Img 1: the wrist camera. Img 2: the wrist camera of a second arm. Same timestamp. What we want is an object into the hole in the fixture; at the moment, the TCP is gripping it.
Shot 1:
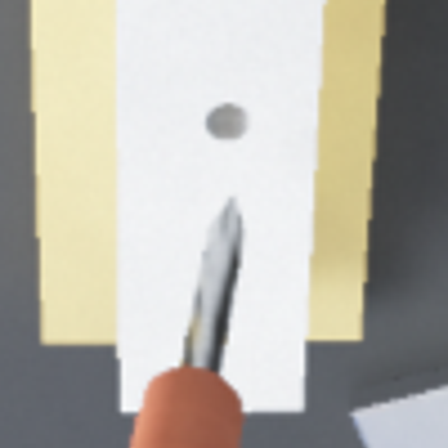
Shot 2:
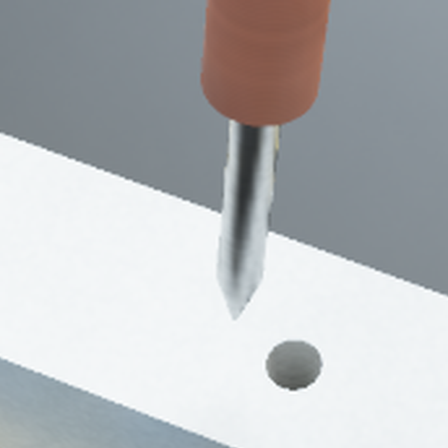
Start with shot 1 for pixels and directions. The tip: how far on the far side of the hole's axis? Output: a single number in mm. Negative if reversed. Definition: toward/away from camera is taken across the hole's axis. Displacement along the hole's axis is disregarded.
5

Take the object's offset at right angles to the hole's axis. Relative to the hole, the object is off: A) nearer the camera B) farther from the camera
B

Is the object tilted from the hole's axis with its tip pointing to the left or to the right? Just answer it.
Right

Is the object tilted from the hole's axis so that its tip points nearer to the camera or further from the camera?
Further
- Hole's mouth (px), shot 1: (227, 122)
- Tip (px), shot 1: (233, 196)
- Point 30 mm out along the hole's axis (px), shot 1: (250, 357)
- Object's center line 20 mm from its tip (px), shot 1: (205, 345)
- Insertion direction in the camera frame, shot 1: [0.01, -0.48, 0.88]
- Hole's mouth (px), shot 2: (294, 364)
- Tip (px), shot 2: (234, 317)
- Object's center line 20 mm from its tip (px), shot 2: (252, 148)
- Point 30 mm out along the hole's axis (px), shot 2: (282, 162)
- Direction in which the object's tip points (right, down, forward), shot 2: [-0.10, 0.66, 0.74]
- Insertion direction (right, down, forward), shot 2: [0.00, 0.55, 0.84]
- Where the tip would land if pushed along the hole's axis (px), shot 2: (237, 347)
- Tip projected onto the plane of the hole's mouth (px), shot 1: (230, 162)
